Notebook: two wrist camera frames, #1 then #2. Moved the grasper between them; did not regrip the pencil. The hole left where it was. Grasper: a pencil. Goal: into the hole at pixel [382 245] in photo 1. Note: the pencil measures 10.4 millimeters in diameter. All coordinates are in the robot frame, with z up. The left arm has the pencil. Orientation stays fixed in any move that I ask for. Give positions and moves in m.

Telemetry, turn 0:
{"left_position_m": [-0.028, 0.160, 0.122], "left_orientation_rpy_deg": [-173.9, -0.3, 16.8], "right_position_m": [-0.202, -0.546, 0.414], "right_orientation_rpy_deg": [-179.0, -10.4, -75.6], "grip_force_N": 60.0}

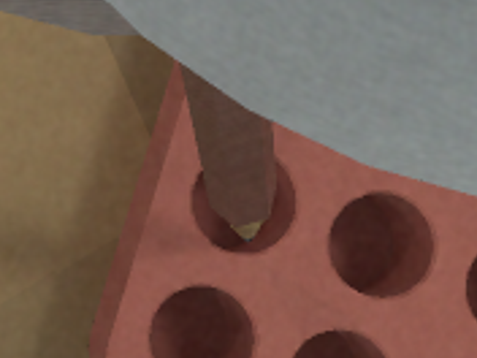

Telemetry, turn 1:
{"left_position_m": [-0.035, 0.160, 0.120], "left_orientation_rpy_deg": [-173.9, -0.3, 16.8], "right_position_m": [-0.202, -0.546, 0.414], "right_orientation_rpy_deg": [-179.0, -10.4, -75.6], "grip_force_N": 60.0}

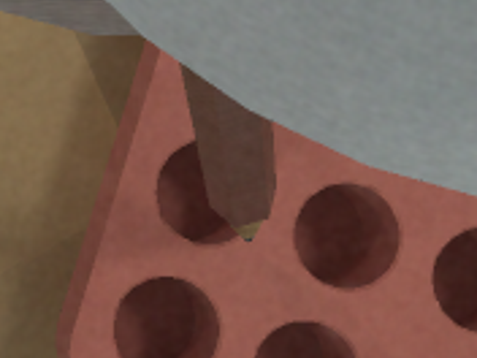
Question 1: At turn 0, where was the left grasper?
[-0.028, 0.160, 0.122]
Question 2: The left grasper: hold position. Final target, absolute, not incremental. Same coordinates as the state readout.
[-0.035, 0.160, 0.120]
